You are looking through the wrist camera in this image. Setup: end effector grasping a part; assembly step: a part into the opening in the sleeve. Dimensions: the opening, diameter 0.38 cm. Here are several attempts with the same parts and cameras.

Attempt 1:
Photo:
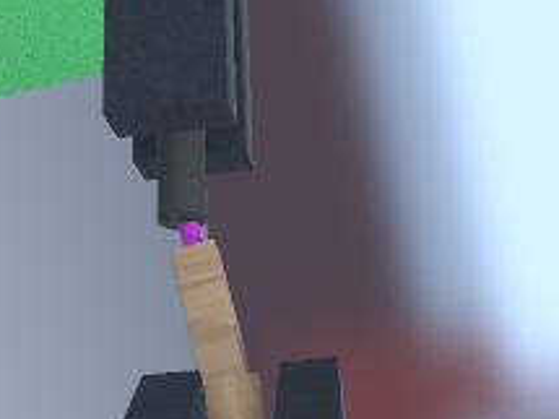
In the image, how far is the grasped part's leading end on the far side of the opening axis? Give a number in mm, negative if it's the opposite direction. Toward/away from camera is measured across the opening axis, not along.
-4.5
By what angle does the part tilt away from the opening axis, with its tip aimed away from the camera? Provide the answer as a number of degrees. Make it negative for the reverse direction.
3
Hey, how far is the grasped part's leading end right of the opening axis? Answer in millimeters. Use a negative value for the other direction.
1.2
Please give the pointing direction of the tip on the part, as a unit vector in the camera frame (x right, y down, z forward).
[-0.29, -0.88, 0.39]
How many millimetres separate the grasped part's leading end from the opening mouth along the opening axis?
3.0 mm

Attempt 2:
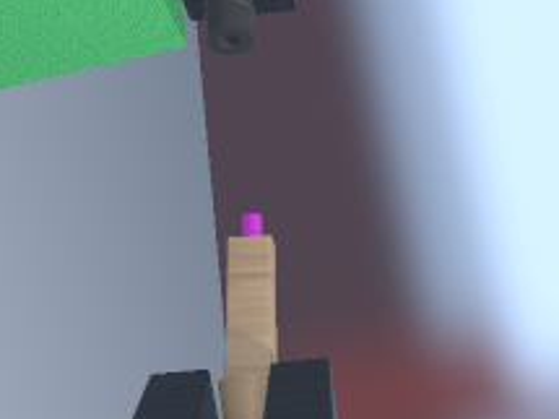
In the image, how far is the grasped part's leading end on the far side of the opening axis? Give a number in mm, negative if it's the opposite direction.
4.2
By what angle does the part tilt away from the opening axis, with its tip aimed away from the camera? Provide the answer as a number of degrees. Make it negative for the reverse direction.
1
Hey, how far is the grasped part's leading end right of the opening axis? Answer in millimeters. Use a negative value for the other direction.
3.1
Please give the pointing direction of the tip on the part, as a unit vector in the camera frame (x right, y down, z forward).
[-0.04, -0.91, 0.40]
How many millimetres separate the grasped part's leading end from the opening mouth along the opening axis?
34.5 mm

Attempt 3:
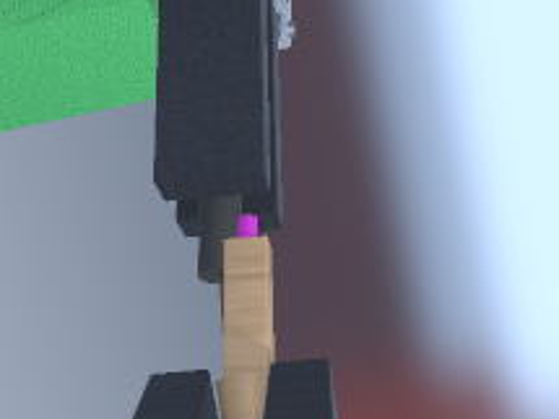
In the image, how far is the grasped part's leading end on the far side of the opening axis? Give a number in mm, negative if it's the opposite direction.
-27.7
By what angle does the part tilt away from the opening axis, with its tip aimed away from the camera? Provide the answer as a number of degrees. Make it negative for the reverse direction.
0
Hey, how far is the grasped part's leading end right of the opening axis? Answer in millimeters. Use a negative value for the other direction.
5.3
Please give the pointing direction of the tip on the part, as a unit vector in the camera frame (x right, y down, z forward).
[-0.06, -0.90, 0.42]
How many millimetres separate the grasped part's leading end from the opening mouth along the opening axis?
0.2 mm

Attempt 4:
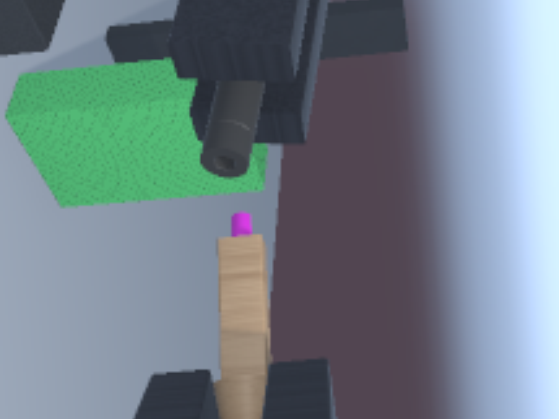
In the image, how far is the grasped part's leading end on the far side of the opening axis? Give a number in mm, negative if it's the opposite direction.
1.3
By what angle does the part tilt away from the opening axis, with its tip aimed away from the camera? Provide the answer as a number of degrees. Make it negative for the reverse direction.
-8
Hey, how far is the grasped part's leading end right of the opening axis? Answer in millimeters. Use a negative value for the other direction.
4.8
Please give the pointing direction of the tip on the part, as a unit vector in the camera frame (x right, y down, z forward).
[-0.08, -0.92, 0.39]
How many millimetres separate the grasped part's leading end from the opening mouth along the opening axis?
9.7 mm
